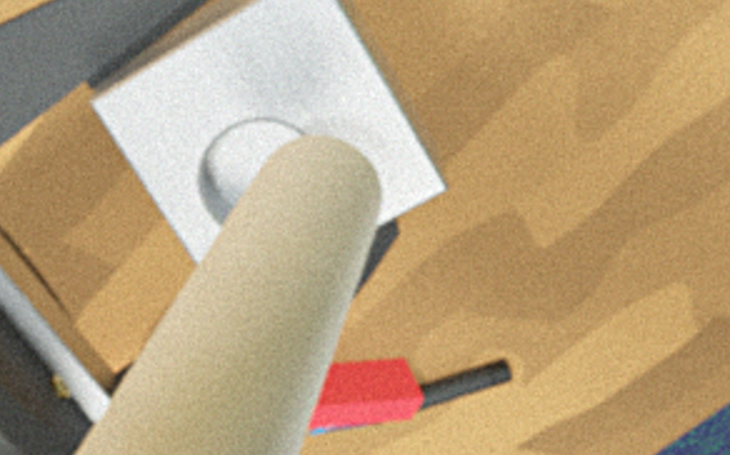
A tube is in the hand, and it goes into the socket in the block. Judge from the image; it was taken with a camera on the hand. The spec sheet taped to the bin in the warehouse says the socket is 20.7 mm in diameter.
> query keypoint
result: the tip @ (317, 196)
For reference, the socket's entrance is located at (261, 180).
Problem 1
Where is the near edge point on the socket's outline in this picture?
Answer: (263, 123)
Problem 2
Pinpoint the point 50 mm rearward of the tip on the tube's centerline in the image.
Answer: (255, 324)
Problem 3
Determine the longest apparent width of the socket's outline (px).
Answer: 119 px
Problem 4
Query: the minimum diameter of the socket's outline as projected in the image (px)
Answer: 111 px
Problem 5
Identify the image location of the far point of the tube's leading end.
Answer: (314, 256)
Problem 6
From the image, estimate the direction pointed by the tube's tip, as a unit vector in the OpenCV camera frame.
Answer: [0.32, -0.39, 0.86]
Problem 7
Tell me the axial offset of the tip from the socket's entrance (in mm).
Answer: 24.8 mm
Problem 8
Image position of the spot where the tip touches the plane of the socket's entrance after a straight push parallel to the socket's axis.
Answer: (317, 149)
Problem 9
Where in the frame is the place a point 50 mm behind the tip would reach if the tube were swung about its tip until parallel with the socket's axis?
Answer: (319, 329)
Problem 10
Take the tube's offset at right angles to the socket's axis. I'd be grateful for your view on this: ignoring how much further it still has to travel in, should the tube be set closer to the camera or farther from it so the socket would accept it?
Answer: farther
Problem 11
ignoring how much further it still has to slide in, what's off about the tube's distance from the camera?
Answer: it's too close
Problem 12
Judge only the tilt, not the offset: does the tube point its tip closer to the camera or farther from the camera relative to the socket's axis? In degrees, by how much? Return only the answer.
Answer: 0 degrees
